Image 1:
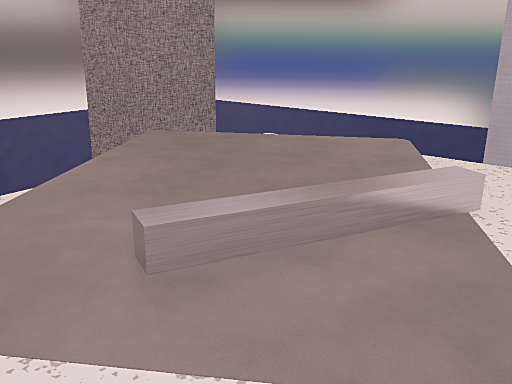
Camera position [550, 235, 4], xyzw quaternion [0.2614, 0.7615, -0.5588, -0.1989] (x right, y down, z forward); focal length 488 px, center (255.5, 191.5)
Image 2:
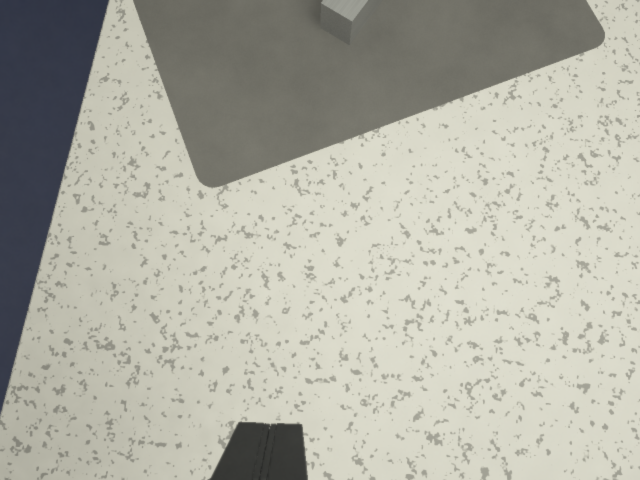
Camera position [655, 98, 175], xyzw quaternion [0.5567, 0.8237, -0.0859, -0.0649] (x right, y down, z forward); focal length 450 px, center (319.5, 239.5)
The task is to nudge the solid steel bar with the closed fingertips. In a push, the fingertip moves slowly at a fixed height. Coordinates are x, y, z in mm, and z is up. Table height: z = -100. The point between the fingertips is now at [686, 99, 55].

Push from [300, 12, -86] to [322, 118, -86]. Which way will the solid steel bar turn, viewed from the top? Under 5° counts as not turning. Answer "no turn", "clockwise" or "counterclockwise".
clockwise
